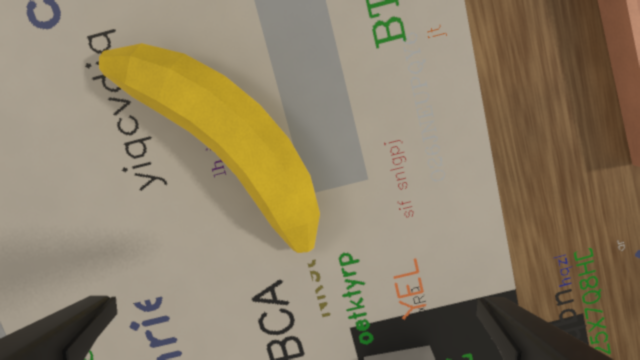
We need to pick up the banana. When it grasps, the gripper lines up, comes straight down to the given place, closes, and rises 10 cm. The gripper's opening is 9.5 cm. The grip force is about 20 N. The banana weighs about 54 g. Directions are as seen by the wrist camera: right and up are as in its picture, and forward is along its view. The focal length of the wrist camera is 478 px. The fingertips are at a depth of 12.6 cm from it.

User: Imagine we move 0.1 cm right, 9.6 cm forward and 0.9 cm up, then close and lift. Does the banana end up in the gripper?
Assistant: No.
